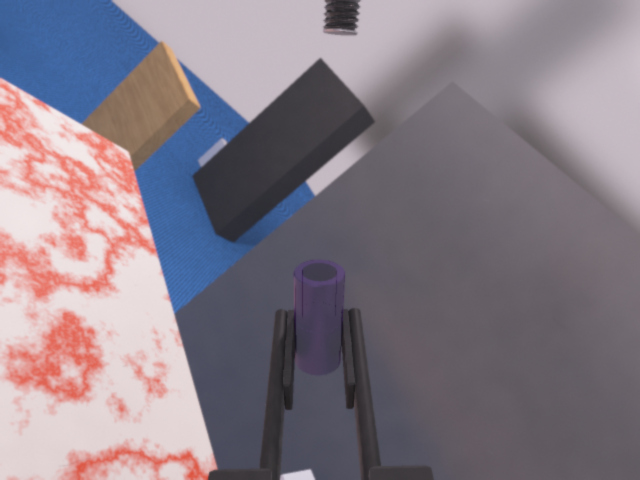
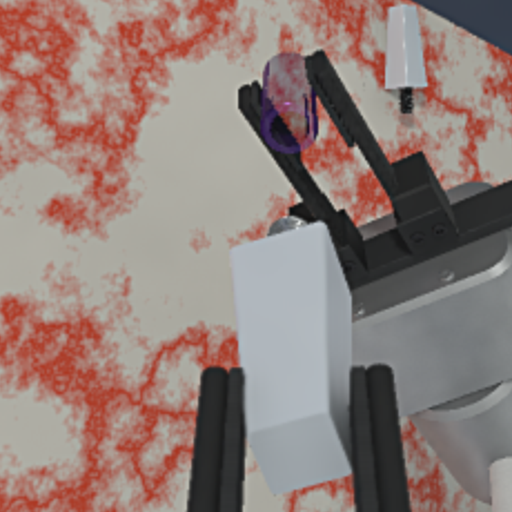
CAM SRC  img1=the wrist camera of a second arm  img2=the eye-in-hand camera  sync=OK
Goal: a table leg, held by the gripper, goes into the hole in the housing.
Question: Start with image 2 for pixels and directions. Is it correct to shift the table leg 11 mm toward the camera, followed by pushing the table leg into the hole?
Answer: No. That move goes the wrong way. Swing the table leg's back end 6° away from the camera, pivoting on its tip. Shift the table leg 11 mm away from the camera. Then guide it straight in.
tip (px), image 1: [340, 33]
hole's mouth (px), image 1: [319, 271]
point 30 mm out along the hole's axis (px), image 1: [321, 184]
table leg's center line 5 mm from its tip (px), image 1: [341, 13]
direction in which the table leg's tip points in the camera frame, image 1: [-0.07, 0.93, 0.36]
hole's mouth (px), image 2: [289, 129]
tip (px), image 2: [289, 235]
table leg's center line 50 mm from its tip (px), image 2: [296, 379]
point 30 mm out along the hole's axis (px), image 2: [290, 183]
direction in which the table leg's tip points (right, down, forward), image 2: [-0.04, -0.43, 0.90]
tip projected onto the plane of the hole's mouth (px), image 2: [287, 94]
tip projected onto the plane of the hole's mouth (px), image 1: [332, 256]
